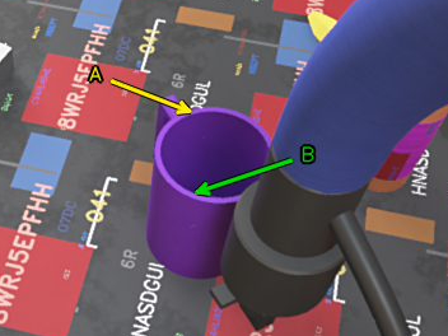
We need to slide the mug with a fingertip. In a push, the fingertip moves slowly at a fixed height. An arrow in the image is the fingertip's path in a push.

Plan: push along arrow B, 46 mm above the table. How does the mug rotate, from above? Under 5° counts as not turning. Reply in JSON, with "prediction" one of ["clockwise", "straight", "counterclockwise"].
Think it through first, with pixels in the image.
The push goes from (291, 160) to (197, 191).
In the image, it goes mostly left.
The center of mass is at (200, 195).
The push's line passes through the center of mass.
Pushing left, through the center of mass, slides it with almost no turn.
Answer: {"prediction": "straight"}
